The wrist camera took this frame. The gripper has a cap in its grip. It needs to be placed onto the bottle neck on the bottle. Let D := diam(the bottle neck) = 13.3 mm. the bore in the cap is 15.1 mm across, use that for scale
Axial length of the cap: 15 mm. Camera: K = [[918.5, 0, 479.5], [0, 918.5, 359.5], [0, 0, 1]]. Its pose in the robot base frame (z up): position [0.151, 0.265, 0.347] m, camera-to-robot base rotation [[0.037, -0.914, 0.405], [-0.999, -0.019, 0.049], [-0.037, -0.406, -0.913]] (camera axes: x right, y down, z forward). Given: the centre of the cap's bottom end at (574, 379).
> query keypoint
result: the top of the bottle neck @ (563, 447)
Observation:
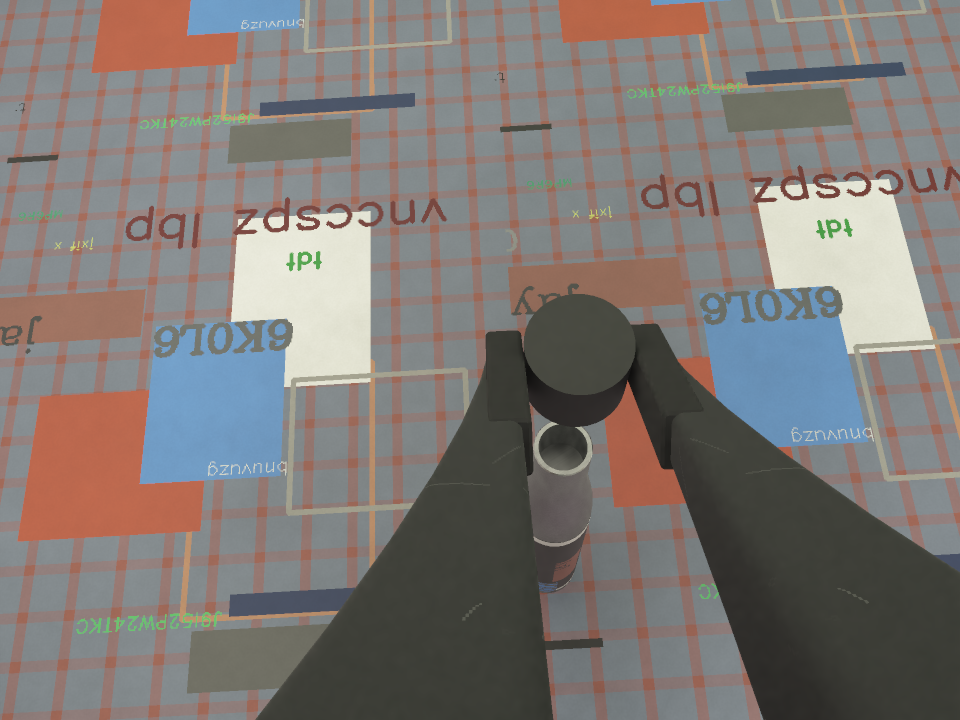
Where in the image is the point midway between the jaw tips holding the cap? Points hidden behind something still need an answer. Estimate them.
(572, 351)
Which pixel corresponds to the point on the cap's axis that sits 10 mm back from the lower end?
(577, 356)
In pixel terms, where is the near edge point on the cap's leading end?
(567, 426)
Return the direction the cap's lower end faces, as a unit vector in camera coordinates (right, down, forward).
[0.04, 0.41, 0.91]
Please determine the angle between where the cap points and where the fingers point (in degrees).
46
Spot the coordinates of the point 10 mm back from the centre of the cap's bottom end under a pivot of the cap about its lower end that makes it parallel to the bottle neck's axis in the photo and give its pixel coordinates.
(577, 356)
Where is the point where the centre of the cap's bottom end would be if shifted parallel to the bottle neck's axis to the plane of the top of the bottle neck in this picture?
(563, 450)
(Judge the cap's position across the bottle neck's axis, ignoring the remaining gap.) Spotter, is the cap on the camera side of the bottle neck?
Yes
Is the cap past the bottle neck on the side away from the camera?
No
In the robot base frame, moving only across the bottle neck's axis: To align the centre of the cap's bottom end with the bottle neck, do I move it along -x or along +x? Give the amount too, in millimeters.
1 mm +x
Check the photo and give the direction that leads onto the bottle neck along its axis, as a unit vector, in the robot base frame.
[0.00, 0.00, -1.00]
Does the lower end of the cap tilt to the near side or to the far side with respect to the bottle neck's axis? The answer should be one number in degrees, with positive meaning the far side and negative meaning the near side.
0
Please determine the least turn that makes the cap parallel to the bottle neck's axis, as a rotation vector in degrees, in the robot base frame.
[0, 0, 0]
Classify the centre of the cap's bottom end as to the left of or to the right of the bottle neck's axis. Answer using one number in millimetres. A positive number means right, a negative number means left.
0
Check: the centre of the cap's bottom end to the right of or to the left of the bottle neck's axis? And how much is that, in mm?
0 mm
